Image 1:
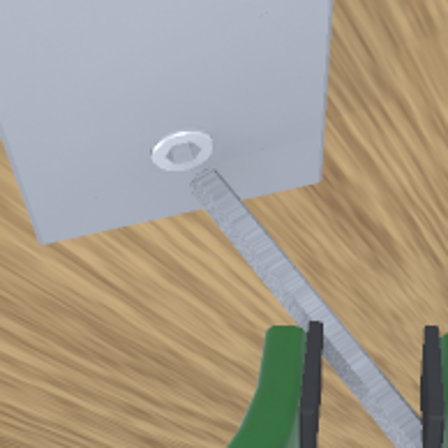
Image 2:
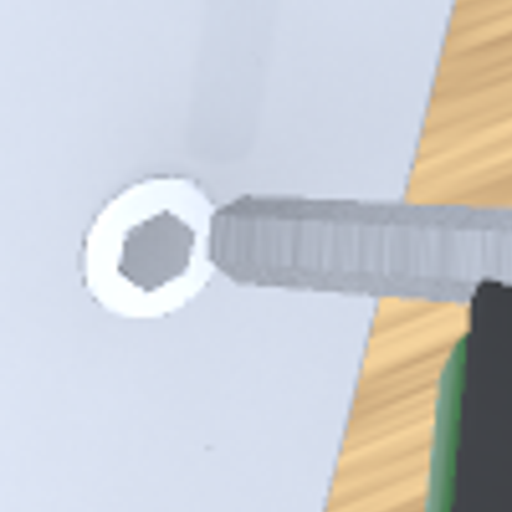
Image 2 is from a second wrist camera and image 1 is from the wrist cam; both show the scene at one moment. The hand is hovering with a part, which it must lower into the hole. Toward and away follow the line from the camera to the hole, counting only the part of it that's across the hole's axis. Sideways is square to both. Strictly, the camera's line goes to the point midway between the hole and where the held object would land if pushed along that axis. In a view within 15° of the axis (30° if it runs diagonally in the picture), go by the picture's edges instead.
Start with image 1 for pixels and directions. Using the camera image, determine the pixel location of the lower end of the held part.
(202, 179)

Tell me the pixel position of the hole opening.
(183, 153)

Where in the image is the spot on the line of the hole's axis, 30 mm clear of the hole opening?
(222, 291)

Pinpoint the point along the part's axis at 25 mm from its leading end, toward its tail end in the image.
(281, 276)

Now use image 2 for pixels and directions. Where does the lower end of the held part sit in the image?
(238, 239)

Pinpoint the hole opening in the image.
(156, 251)

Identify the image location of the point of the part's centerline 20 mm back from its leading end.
(389, 249)

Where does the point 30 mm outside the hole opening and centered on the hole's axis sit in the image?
(345, 424)

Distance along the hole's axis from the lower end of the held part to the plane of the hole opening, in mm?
3 mm

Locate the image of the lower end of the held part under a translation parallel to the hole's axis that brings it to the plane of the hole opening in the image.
(218, 222)

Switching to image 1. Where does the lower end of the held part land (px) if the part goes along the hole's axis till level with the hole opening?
(198, 165)

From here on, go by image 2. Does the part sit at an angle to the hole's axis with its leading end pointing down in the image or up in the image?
down

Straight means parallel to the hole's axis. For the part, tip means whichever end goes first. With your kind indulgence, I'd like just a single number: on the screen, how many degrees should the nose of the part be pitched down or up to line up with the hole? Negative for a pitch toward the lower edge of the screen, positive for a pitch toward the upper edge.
+19°

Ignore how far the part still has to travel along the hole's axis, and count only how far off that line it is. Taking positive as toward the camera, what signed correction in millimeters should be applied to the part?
+3 mm

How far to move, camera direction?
3 mm toward the camera.
